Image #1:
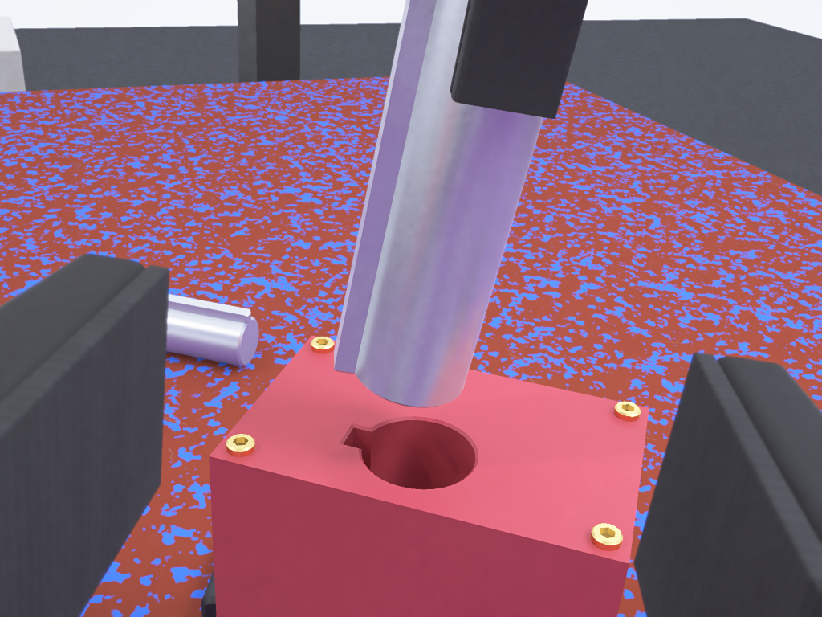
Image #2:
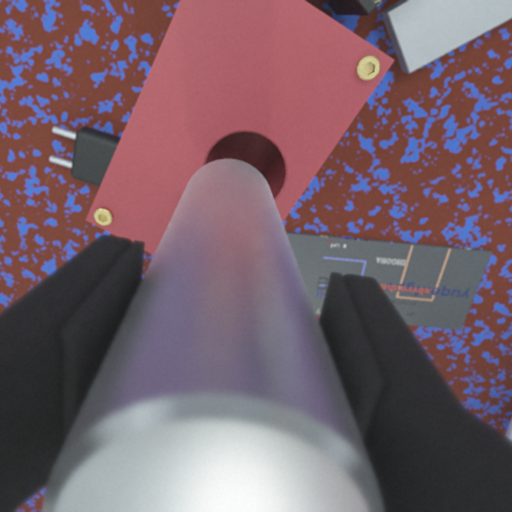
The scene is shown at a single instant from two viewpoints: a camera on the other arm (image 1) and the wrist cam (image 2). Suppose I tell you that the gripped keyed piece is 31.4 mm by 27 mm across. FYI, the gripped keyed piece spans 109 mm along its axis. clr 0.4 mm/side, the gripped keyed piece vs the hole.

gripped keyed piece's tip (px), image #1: (407, 375)
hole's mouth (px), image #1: (418, 450)
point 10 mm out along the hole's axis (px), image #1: (421, 416)
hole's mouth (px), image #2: (244, 173)
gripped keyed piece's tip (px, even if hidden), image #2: (227, 202)
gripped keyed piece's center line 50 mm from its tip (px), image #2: (225, 263)
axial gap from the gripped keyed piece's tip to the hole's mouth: 19.0 mm
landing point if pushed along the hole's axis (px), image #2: (232, 182)
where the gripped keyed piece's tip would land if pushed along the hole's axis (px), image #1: (402, 441)
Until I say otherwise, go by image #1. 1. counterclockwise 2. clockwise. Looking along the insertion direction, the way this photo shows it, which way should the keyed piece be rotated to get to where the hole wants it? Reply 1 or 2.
2
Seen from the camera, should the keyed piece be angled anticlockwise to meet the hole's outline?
No
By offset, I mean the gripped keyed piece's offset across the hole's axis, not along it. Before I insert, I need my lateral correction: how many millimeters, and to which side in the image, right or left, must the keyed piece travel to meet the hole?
4.1 mm, right
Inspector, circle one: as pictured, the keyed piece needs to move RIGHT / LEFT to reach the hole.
Right
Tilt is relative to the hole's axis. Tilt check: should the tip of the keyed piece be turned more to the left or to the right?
right
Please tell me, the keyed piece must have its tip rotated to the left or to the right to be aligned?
To the right.
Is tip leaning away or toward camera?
away
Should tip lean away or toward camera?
toward
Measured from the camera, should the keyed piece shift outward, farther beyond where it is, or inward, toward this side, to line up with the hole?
Inward
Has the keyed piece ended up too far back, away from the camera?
Yes
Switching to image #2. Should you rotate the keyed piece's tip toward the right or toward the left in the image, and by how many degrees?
Toward the right, 3°
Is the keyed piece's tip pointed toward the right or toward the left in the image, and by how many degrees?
Toward the left, 3°
